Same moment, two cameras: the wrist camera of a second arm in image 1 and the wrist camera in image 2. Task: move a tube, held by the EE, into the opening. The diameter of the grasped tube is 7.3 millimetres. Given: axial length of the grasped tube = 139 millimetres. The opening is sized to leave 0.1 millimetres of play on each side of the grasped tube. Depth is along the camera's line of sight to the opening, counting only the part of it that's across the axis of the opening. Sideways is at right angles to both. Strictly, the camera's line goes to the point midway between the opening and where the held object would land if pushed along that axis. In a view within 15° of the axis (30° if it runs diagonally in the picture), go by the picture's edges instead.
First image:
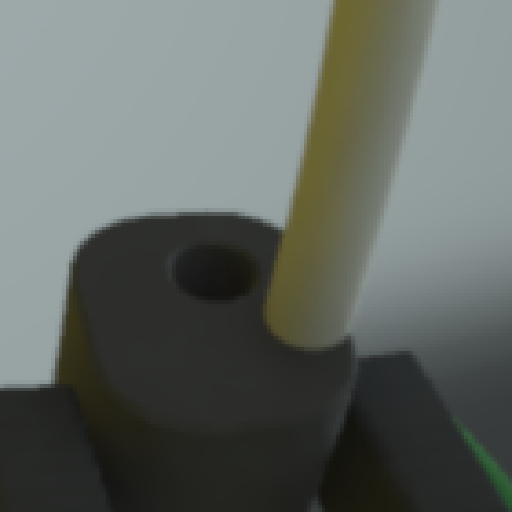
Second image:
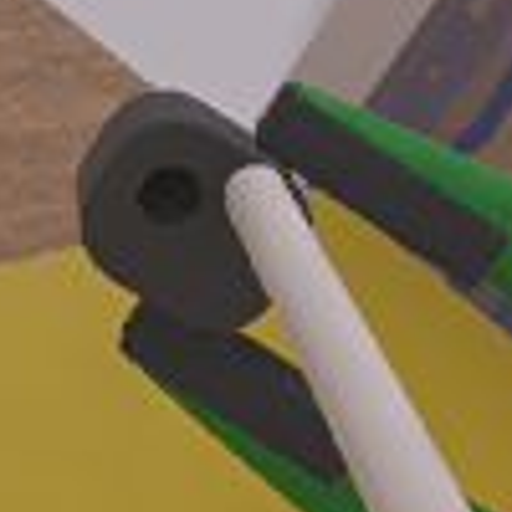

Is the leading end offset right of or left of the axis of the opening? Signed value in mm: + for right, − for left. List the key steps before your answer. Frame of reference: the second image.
Leading end at [254, 195], opening at [170, 197]
Gap along the axis ≈ 1.3 mm
Pushed straight in, it lands at [253, 192]
Its miss has a component of 78.2 px right
Scale that way ≈ 8.49 px/mm
Offset = 78.2 / 8.49 = 9.2 mm
=> 9.2
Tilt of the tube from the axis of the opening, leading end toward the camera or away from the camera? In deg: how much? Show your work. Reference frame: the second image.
Leading end at [254, 195]
50 mm back along its center line: [347, 372]
If it were straight, that would be at [321, 326]
The difference has a component of 54.1 px away from the camera
At about 10.02 px/mm, that's 54.1 / 10.02 = 5.4 mm
Its rear end leans asin(5.4 / 50) = 6° that way, so its leading end points toward the camera
=> Toward, 6°
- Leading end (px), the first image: [308, 315]
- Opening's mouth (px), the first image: [214, 269]
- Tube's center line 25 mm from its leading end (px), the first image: [371, 69]
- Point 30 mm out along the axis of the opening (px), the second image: [194, 268]
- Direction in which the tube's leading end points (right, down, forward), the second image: [-0.02, -0.26, 0.96]
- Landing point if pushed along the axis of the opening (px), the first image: [305, 326]
